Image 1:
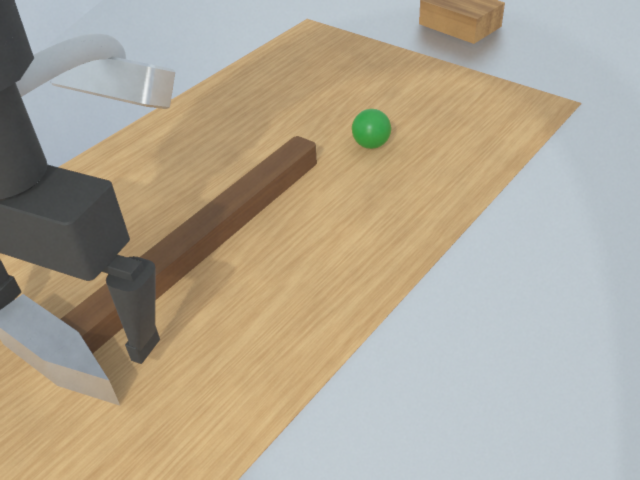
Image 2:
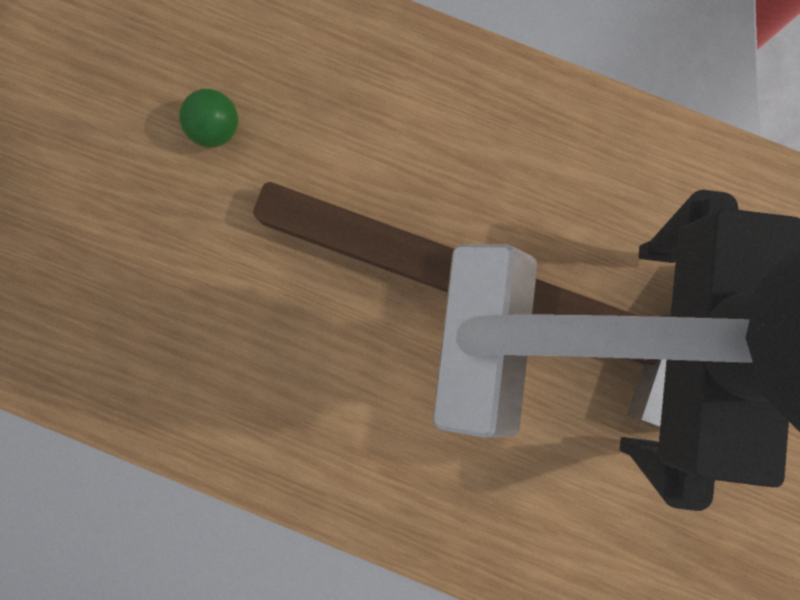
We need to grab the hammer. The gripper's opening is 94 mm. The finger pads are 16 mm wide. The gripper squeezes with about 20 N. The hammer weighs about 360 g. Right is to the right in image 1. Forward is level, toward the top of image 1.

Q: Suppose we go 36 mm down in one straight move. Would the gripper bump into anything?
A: Yes
